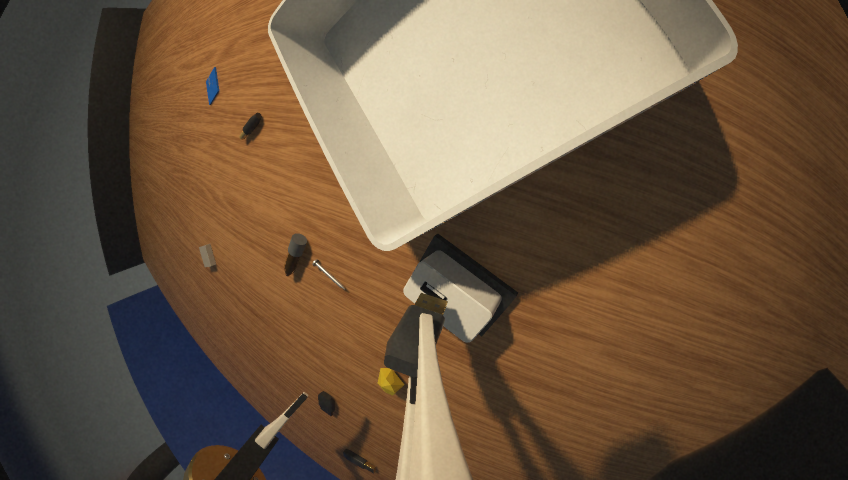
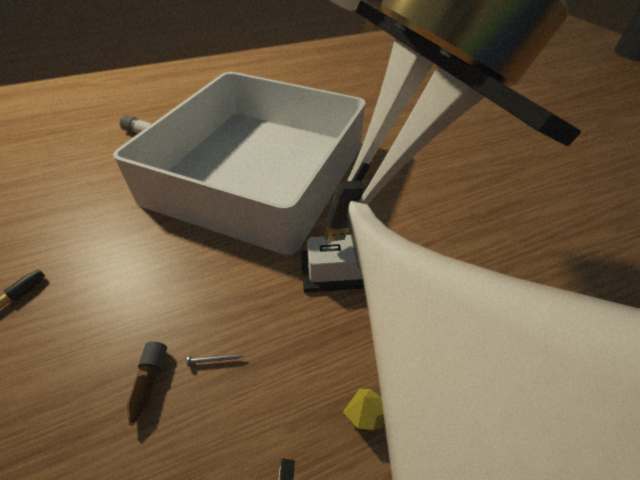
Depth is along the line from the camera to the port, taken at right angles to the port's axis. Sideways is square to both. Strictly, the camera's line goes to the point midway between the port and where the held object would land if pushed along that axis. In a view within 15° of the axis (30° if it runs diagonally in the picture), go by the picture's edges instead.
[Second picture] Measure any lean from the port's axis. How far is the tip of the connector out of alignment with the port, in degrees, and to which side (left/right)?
12 degrees, left
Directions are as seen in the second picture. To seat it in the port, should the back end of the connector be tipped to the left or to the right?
left
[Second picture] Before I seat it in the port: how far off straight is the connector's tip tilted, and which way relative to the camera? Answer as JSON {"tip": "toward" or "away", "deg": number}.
{"tip": "toward", "deg": 3}
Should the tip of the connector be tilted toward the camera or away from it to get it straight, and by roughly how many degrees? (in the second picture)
Away from the camera, 3°
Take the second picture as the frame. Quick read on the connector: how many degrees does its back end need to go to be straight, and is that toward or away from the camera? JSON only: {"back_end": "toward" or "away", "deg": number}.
{"back_end": "toward", "deg": 3}
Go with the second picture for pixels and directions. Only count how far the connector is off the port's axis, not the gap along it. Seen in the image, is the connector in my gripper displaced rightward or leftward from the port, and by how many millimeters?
Rightward, 2 mm
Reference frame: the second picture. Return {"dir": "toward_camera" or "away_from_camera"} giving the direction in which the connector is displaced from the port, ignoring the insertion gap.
{"dir": "away_from_camera"}
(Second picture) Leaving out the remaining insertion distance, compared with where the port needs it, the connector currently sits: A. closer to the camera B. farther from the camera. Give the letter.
B
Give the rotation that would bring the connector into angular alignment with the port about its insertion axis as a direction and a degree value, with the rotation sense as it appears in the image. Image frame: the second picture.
clockwise 15 deg
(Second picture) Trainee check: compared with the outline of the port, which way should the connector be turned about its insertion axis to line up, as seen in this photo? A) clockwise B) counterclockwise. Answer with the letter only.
A
